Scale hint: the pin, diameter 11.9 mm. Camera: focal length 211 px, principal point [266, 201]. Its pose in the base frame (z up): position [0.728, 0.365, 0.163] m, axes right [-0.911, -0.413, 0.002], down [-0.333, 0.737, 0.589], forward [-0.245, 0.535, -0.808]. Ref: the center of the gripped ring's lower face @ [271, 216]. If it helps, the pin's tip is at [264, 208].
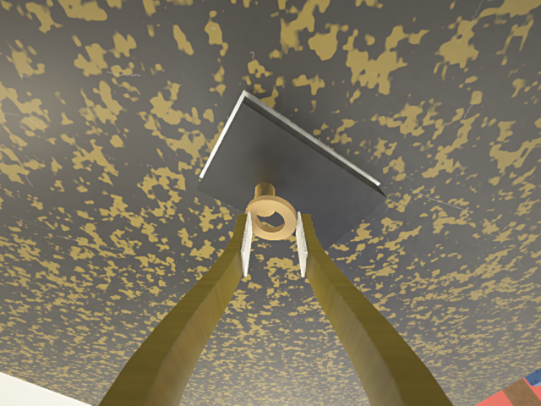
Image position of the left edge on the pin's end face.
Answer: [253, 208]

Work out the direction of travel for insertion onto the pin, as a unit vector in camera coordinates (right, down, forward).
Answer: [0.00, -0.59, 0.81]

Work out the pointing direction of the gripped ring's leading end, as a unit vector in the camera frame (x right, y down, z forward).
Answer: [0.19, -0.58, 0.79]

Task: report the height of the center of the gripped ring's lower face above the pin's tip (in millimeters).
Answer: 6.8 mm

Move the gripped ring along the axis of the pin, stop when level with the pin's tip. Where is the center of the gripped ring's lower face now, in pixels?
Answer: [270, 208]

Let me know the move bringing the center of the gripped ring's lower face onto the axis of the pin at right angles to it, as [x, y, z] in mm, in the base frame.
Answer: [3.0, 1.6, 0.0]

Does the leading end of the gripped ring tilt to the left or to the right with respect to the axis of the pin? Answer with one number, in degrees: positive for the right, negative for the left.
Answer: 11.0

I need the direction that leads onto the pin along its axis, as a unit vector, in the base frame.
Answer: [0.00, 0.00, -1.00]

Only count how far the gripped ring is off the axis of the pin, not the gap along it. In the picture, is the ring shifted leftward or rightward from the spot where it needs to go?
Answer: It's shifted rightward.

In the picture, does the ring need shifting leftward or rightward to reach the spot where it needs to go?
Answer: It needs shifting leftward.

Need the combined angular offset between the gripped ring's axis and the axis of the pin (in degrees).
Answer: 11.0°
